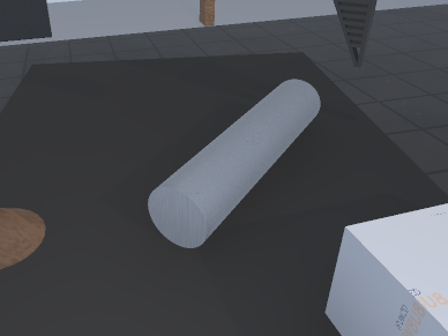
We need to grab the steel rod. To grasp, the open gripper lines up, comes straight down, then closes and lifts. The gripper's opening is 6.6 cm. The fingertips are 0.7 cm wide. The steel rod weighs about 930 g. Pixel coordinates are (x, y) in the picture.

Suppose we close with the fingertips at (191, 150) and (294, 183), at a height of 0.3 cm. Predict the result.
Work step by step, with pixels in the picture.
Way in: clear.
The fingers overlap it by 2.9 cm from their tips.
Width at the pads: 3.1 cm
Once gripped, the pads press on it head-on.
Weight: about 930 g
Center of mass: (248, 147), 0.1 cm horizontally from the middle of where it's gripped
The pads can hold that.
Answer: It's held firmly, and lifts cleanly.
